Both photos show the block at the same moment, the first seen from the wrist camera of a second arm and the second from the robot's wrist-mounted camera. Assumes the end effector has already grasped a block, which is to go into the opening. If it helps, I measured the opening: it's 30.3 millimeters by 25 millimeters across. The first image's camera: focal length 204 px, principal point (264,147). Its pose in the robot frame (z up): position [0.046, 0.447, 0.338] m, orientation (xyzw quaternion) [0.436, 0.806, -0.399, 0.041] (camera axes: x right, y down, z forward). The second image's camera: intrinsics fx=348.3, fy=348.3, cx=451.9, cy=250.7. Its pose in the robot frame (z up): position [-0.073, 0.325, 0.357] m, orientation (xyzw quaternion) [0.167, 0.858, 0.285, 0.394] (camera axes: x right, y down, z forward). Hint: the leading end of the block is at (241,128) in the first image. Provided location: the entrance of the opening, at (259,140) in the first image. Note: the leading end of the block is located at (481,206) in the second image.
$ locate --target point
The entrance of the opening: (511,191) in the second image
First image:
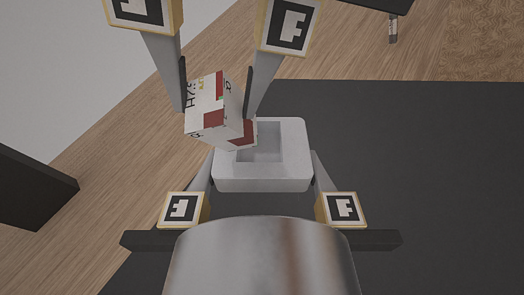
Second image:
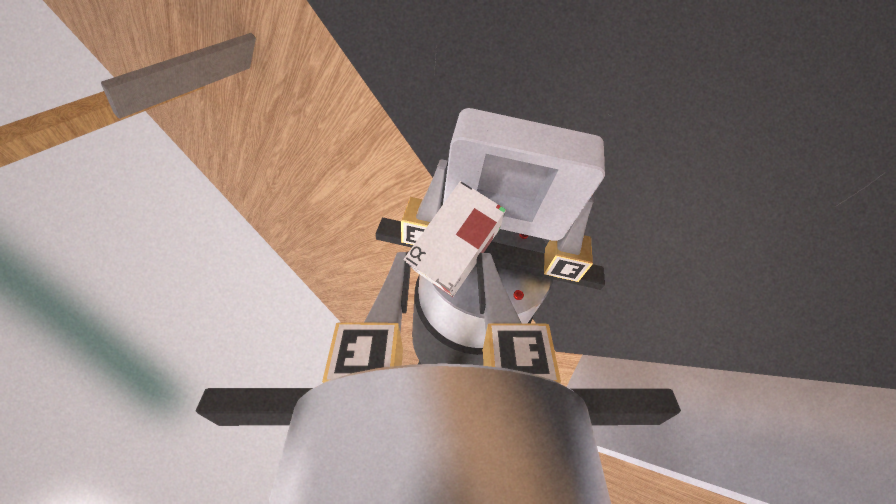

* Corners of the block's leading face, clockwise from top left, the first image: (226,112), (255,104), (258,146), (227,151)
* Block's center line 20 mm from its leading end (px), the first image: (220,113)
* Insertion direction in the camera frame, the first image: [-0.01, 0.61, 0.79]
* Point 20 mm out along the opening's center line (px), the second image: (504,234)
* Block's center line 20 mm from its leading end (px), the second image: (449,251)
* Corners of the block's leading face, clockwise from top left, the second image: (460,180), (506,209), (500,228), (461,204)
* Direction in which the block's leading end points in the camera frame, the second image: [0.57, -0.81, 0.14]
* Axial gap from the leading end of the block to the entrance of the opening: 0.0101 m
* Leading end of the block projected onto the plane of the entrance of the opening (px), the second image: (485,186)
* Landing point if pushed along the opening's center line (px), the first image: (243,140)
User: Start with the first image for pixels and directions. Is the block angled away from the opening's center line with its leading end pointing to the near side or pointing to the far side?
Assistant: Far side
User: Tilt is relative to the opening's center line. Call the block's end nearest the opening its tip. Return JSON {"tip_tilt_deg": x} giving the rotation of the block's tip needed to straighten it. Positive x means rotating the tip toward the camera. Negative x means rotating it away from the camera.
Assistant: {"tip_tilt_deg": 20}
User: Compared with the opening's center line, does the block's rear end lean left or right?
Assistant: Left
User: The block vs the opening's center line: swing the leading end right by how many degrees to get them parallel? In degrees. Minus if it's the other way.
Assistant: -24
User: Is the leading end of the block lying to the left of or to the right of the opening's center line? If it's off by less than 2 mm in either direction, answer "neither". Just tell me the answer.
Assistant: Left
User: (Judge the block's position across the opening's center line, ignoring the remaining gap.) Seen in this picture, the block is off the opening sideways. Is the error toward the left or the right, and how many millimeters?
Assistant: Toward the left, 9.6 mm
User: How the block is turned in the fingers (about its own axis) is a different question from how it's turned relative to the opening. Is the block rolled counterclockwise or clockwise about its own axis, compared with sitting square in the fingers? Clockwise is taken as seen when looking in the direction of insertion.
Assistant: Counterclockwise
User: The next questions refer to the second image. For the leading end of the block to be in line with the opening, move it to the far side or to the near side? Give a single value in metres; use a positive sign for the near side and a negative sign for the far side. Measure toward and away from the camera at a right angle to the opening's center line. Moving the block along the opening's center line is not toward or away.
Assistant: -0.0008
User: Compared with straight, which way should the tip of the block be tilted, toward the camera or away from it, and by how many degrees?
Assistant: Away from the camera, 20°
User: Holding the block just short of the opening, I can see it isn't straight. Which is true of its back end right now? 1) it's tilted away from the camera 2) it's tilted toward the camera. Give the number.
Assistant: 1
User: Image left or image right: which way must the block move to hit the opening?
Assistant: Image right
